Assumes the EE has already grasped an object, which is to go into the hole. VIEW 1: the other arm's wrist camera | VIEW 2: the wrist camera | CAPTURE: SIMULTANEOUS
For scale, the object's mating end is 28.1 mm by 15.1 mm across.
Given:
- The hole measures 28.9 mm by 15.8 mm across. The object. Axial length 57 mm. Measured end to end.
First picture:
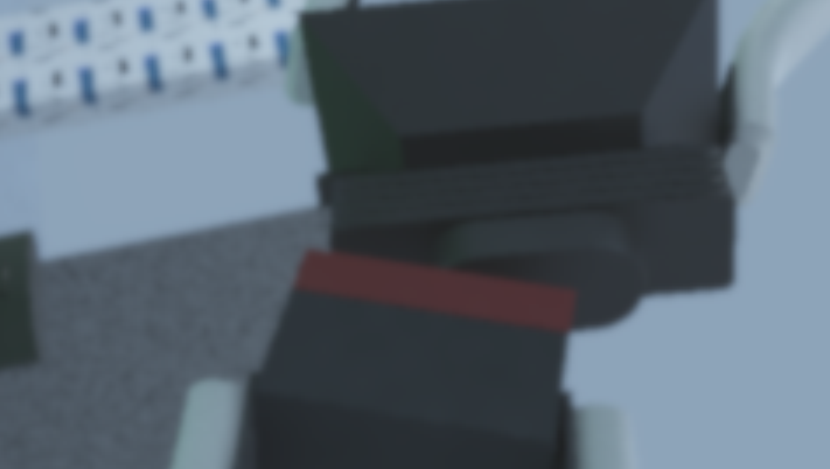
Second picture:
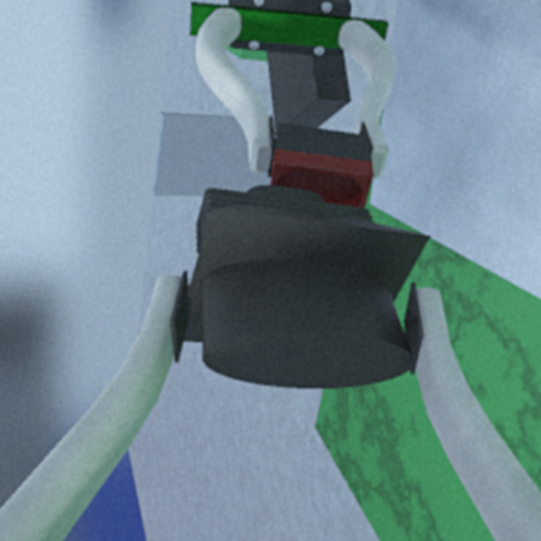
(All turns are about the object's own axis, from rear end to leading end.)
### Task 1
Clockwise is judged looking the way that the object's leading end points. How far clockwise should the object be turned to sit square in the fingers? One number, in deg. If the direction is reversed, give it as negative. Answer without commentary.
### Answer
-15
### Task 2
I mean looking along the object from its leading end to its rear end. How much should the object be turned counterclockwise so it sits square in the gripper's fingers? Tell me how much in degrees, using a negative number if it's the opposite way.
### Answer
-15
